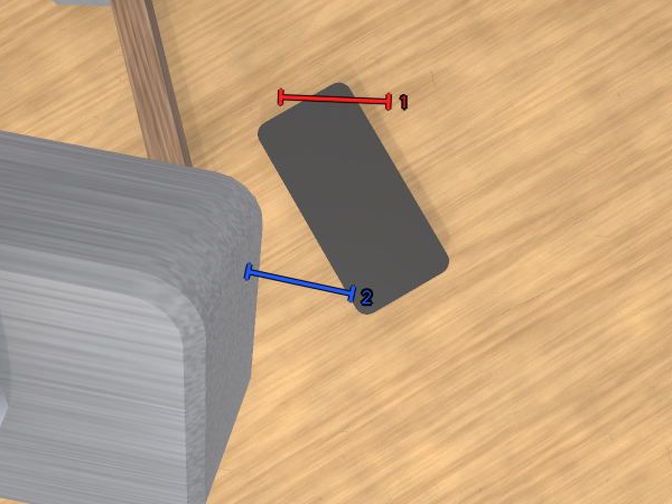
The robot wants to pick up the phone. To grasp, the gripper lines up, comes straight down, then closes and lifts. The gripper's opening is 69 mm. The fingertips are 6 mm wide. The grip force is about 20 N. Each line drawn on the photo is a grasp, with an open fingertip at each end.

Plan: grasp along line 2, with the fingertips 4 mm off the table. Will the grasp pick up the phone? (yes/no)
no
